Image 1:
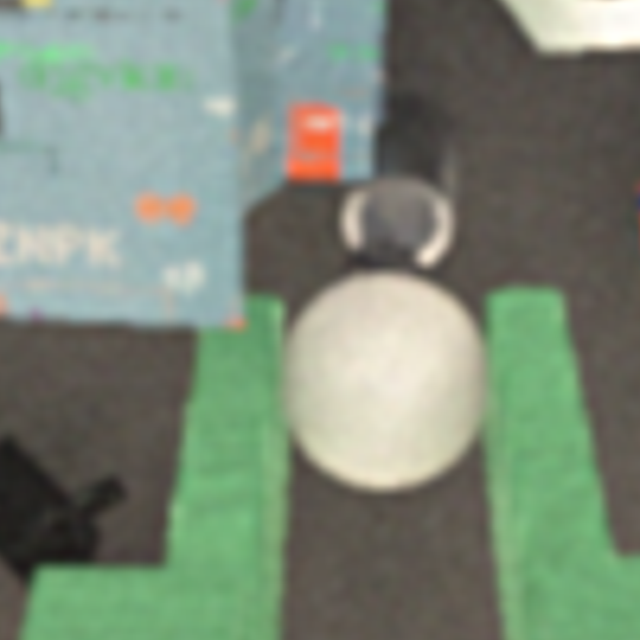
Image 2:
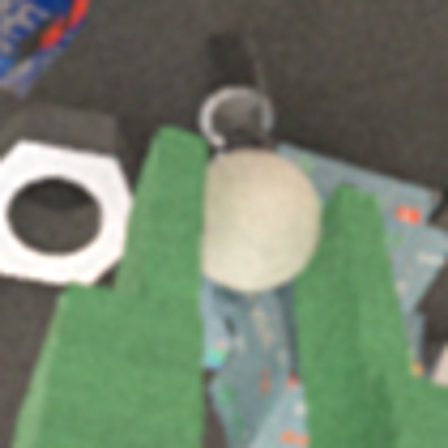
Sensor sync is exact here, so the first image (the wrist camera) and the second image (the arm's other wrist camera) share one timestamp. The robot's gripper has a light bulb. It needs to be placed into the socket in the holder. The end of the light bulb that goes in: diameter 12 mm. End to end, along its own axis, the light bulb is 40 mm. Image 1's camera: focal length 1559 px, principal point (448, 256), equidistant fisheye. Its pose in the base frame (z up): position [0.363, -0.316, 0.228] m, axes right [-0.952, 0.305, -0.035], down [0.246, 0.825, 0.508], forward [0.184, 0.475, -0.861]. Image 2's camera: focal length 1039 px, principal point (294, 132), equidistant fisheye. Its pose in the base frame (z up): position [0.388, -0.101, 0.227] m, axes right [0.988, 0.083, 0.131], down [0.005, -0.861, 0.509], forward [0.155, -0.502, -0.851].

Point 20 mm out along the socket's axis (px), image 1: (388, 296)
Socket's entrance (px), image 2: (236, 119)
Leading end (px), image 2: (249, 146)
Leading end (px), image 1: (381, 270)
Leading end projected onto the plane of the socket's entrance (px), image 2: (244, 118)
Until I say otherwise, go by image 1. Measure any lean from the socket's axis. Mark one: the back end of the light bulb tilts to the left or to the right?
right
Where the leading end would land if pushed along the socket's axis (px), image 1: (387, 228)
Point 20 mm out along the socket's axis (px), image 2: (245, 168)
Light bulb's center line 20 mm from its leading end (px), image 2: (250, 198)
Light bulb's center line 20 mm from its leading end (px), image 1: (383, 348)
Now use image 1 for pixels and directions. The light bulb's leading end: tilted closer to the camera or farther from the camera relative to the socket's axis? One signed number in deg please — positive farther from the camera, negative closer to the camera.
1.4
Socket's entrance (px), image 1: (397, 223)
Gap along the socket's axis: 12.0 mm
